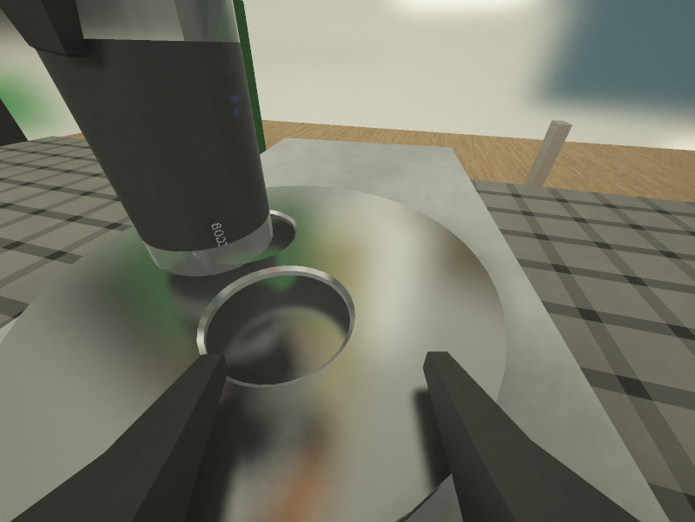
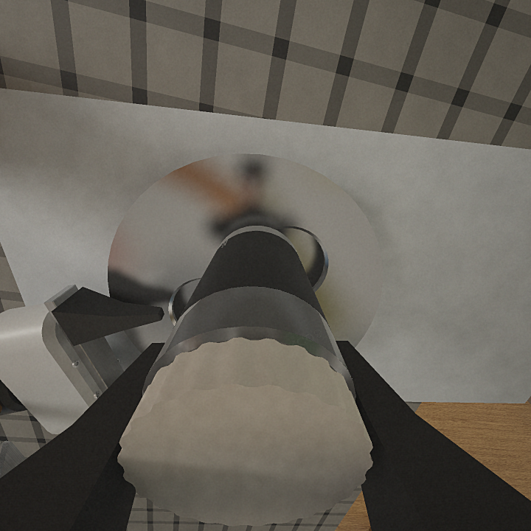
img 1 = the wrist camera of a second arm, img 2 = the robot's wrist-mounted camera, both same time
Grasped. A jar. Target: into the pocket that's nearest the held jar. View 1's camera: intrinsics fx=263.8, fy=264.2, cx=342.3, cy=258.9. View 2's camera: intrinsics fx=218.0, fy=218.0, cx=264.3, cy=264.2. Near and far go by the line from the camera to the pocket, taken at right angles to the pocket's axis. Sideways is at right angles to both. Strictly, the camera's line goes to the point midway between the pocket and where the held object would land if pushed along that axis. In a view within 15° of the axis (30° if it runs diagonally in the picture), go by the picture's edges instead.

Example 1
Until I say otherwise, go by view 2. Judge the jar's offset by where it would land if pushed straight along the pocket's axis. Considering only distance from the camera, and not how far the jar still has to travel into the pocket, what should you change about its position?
Move it farther from the camera

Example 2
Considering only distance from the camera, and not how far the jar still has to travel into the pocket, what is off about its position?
It is too close to the camera

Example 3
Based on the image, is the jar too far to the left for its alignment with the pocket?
Yes

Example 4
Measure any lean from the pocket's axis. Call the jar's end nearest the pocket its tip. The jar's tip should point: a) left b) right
a
